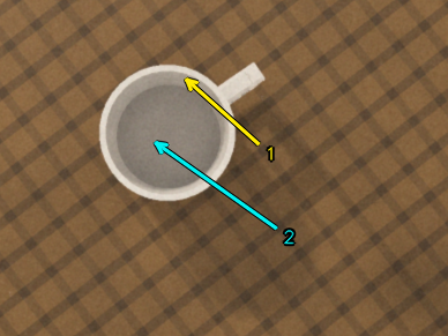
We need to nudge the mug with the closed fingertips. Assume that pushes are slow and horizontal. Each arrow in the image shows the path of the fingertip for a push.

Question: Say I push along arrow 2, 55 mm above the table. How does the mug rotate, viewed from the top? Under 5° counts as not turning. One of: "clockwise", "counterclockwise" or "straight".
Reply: clockwise
